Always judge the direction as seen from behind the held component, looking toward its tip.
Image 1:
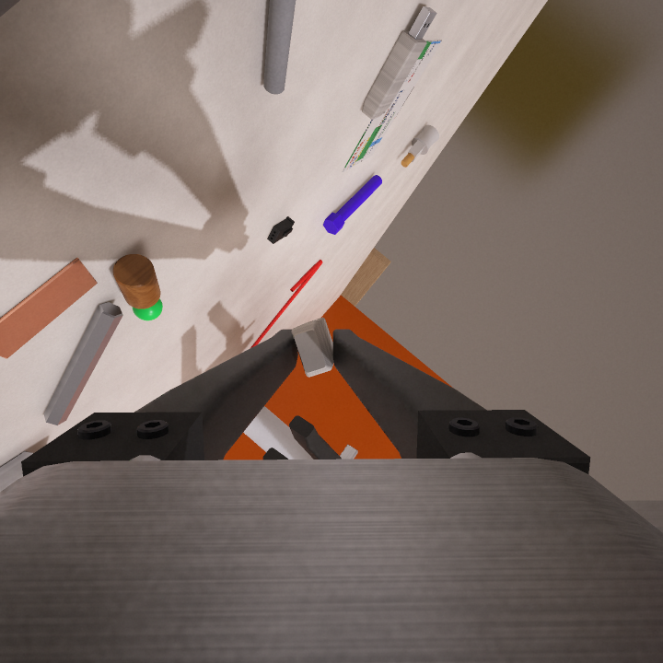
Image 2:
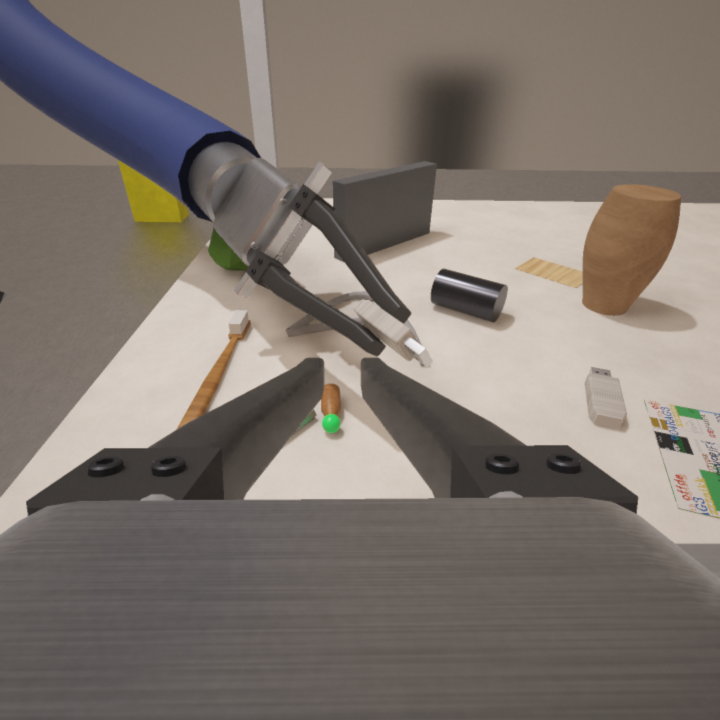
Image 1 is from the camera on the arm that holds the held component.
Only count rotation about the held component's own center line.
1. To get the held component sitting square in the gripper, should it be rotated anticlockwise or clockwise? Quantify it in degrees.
clockwise, 18°
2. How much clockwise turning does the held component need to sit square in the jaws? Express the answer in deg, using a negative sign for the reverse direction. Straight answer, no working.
18
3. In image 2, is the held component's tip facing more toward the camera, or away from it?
toward
